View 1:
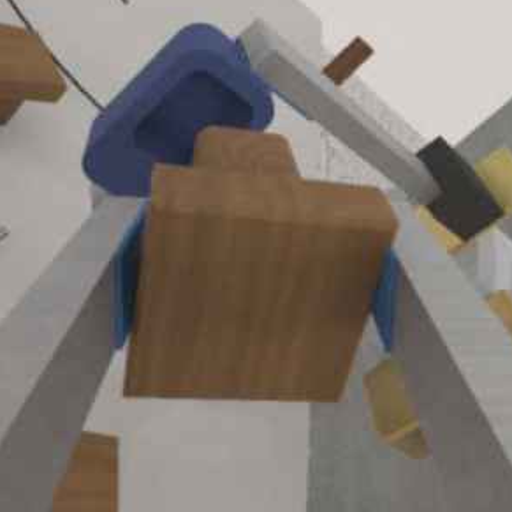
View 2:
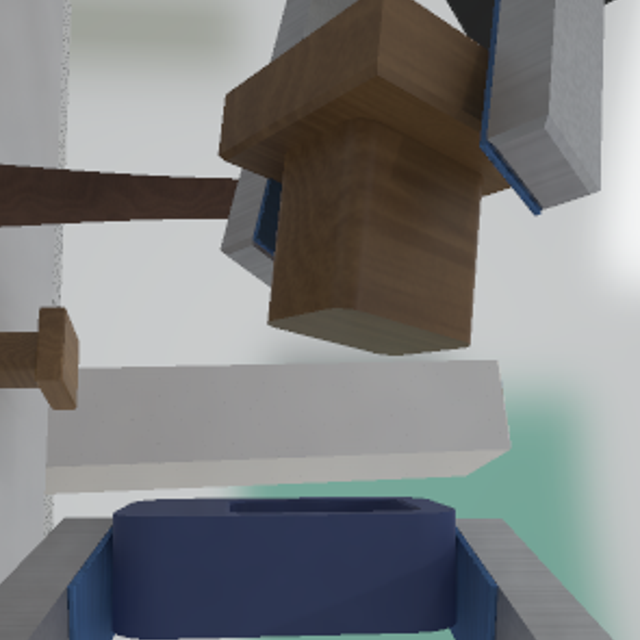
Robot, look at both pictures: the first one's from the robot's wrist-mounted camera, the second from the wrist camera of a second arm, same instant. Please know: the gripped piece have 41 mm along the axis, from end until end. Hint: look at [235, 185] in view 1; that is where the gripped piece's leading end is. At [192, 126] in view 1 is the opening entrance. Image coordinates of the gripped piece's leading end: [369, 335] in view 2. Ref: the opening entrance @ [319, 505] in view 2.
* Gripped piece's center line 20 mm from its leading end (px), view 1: [244, 239]
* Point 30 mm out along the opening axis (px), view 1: [192, 199]
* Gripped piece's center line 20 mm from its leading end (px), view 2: [380, 214]
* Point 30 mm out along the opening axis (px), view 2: [318, 323]
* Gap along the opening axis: 27.2 mm
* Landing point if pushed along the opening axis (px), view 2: [370, 508]
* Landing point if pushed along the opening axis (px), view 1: [229, 121]
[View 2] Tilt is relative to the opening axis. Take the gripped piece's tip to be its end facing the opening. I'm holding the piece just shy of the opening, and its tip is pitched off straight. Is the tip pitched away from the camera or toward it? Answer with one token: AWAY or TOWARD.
TOWARD
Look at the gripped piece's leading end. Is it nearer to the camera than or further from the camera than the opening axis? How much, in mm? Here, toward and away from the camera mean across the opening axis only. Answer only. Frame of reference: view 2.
5.3 mm nearer
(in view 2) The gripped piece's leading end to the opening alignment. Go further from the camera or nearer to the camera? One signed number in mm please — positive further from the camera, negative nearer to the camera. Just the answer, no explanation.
5.3
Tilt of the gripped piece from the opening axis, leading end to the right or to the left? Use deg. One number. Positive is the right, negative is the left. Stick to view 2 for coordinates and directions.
-6
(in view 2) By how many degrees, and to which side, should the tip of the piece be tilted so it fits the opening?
6° to the right
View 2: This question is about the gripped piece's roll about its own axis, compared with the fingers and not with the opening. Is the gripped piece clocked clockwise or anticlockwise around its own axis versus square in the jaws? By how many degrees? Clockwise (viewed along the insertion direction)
10° clockwise
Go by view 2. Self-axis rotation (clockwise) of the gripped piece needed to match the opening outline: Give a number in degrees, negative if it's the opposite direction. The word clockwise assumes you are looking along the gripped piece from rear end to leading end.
33
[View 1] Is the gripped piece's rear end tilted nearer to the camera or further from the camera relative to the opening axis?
Nearer
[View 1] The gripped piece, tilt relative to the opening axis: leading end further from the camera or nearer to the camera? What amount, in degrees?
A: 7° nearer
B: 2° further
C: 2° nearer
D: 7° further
D
